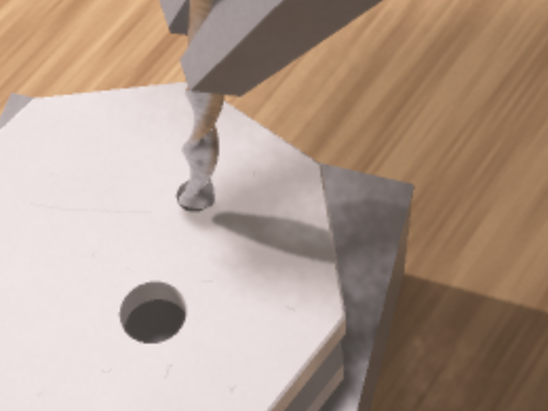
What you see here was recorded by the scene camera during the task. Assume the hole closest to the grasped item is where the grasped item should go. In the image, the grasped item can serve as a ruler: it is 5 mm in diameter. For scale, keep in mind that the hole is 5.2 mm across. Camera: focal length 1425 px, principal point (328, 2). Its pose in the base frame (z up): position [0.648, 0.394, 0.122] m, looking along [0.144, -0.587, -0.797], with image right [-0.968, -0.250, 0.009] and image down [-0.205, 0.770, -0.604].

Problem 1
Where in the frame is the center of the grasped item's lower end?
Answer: (196, 201)

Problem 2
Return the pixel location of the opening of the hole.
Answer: (195, 195)

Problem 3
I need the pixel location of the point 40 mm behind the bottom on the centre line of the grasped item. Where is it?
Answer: (210, 15)

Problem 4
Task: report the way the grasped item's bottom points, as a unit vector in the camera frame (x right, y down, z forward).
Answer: [-0.11, 0.64, 0.76]

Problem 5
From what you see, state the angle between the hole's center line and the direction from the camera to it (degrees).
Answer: 30 degrees

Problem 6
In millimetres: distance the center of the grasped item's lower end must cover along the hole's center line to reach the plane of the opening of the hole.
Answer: 2.3 mm

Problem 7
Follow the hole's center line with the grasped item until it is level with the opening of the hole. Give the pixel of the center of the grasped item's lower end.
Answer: (197, 209)

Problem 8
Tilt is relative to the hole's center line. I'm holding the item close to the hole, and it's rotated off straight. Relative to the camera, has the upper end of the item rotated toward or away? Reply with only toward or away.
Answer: away

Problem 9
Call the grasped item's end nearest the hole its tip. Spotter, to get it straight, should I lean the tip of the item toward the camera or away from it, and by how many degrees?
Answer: Away from the camera, 2°

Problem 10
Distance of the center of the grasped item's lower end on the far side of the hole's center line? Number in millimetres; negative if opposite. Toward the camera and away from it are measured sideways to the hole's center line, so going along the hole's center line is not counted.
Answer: -2.3

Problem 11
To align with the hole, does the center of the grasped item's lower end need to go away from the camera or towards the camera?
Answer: Away

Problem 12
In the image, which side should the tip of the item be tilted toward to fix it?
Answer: Right

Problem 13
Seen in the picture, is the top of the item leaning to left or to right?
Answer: right

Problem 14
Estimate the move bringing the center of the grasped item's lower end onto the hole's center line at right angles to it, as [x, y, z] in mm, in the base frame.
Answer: [1.0, -2.1, 0.0]

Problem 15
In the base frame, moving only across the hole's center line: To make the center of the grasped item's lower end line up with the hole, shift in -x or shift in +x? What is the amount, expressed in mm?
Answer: +x, 1.0 mm

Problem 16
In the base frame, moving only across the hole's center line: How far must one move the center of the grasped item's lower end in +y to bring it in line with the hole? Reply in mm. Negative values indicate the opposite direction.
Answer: -2.1

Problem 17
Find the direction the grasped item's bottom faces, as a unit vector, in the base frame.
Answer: [0.09, 0.07, -0.99]
